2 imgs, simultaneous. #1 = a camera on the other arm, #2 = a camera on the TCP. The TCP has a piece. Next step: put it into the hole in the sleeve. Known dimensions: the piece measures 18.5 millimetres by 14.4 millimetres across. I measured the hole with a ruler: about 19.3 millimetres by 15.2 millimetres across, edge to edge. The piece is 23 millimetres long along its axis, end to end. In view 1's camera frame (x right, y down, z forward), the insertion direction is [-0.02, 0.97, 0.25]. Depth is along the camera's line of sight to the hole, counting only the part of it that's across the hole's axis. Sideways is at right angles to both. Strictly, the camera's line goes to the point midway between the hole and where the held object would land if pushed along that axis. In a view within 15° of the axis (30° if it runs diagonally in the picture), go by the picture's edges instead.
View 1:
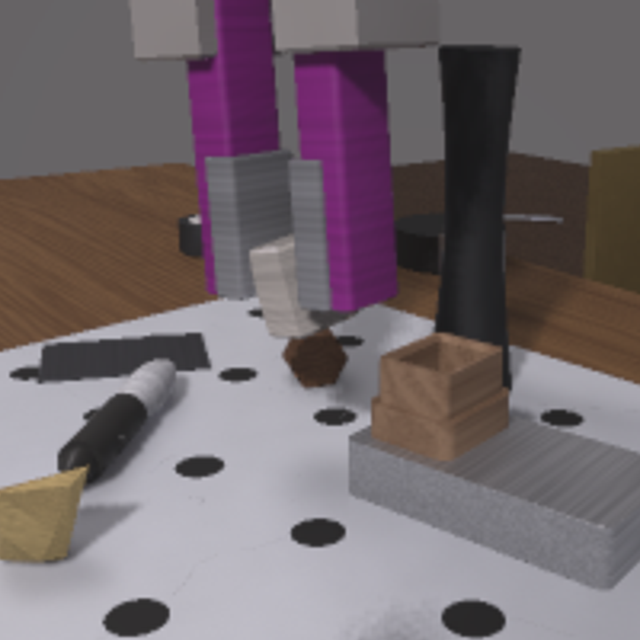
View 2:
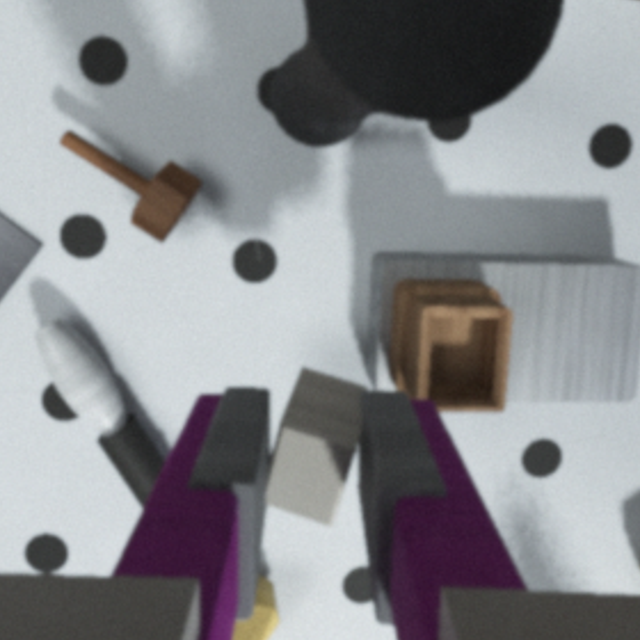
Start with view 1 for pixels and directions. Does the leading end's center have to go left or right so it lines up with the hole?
Right

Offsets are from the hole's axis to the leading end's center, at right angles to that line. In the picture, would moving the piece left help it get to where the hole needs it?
No

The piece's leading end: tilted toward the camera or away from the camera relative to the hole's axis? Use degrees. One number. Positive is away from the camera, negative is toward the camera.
-5

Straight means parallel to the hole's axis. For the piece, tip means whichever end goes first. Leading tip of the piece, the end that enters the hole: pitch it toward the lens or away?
Away

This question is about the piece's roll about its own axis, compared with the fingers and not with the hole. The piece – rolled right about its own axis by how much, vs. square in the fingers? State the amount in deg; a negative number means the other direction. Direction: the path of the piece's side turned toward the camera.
-13

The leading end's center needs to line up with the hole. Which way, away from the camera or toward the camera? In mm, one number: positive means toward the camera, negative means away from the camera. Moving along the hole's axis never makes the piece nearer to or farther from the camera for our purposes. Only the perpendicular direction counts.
11

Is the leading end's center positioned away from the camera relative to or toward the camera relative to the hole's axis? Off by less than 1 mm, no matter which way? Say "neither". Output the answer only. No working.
Away

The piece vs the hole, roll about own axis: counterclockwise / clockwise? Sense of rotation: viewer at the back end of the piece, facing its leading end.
Clockwise

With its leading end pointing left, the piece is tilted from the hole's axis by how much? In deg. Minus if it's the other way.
-15

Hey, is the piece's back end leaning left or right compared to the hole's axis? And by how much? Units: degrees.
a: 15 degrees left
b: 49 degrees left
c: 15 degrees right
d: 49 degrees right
a
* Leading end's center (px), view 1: (315, 326)
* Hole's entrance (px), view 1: (442, 352)
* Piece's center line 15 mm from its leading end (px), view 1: (299, 269)
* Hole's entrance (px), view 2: (464, 360)
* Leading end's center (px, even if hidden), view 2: (324, 411)
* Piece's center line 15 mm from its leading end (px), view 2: (313, 451)
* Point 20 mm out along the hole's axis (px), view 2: (501, 398)
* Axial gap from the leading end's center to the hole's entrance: 3 mm
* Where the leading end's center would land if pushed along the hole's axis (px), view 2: (323, 405)
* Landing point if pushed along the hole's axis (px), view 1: (315, 336)
